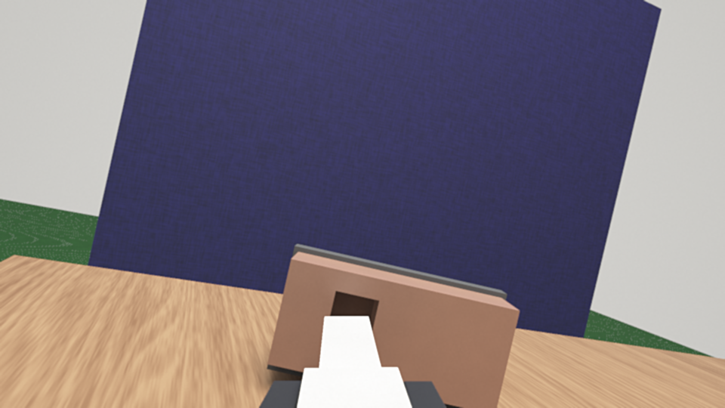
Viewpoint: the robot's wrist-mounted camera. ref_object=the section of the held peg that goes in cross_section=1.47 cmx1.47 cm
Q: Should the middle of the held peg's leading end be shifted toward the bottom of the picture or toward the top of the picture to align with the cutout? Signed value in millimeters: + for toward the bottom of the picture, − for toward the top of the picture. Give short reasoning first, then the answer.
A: Tip at [346, 338], cutout at [352, 317]
Gap along the axis ≈ 17.3 mm
Pushed straight in, it lands at [347, 324]
Its miss has a component of 7.0 px toward the bottom of the picture
Scale that way ≈ 2.65 px/mm
Offset = 7.0 / 2.65 = 2.6 mm
Final answer: -2.6

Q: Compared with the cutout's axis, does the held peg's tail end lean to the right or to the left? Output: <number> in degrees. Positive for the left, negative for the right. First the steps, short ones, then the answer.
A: Tip at [346, 338]
30 mm back along its center line: [348, 371]
If it were straight, that would be at [344, 370]
The difference has a component of 4.0 px to the right
At about 3.63 px/mm, that's 4.0 / 3.63 = 1.1 mm
Its tail end leans asin(1.1 / 30) = 2° that way, so its tip points to the left
Final answer: -2

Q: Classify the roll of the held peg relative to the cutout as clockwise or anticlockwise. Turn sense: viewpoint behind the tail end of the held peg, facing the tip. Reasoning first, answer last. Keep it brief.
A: Across its tip, its midline runs from [324, 338] to [368, 338]
Matched to the cutout, that would run from [325, 333] to [367, 342]
So it's rolled about 12° anticlockwise
Final answer: Anticlockwise
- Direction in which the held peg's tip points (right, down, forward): [-0.05, -0.02, 1.00]
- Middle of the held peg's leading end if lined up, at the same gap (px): [352, 330]
